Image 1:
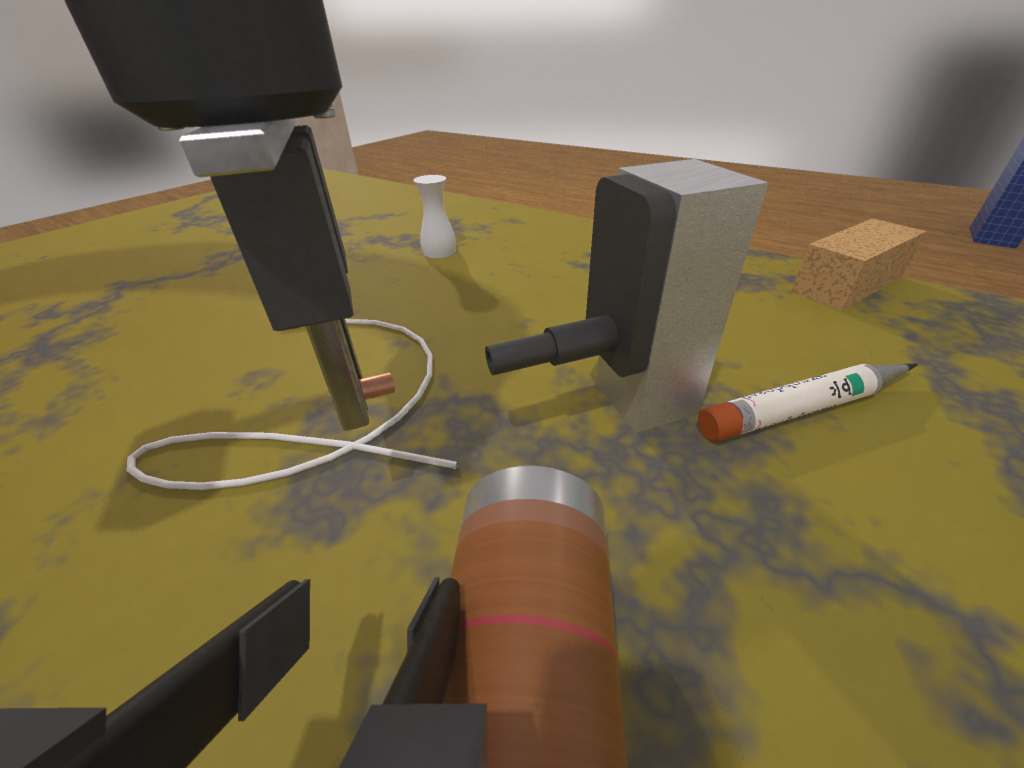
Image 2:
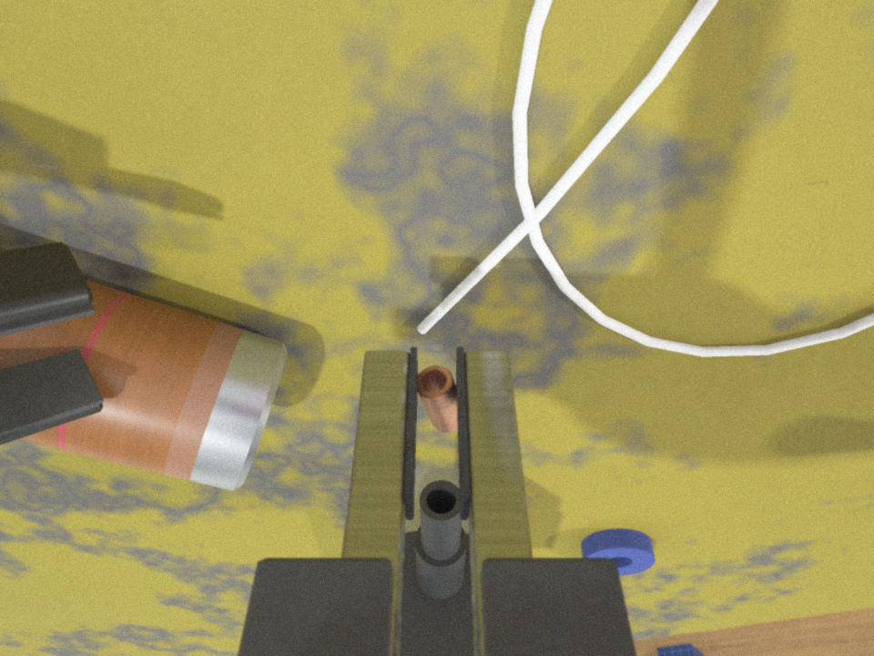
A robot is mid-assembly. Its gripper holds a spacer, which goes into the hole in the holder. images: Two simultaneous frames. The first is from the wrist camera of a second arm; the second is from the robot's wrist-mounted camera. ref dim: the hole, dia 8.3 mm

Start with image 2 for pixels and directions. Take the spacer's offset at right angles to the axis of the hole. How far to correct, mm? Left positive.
1.4 mm
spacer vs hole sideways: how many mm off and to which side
1.4 mm, right
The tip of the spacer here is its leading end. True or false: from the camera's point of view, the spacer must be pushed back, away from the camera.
False
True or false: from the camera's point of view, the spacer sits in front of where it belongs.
False
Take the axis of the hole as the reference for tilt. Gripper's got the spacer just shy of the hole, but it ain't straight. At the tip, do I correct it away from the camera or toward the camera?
Toward
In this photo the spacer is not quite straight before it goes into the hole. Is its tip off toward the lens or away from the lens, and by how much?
Away from the lens, 7.0°
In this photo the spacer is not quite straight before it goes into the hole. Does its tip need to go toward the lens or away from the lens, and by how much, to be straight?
Toward the lens, 7.0°
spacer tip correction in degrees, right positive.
-11.8
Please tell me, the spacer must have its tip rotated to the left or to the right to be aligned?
To the left.
